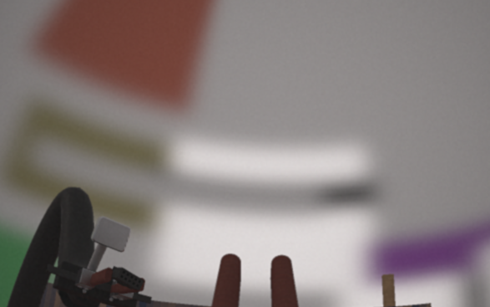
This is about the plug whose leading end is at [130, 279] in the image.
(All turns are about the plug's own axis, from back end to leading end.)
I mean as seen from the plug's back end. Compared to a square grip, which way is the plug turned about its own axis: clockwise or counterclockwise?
counterclockwise
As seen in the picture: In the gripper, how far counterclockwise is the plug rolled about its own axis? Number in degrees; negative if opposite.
-13.3
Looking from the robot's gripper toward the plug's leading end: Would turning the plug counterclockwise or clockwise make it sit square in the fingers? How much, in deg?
clockwise, 13.3°
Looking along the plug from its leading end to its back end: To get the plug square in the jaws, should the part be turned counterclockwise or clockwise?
counterclockwise
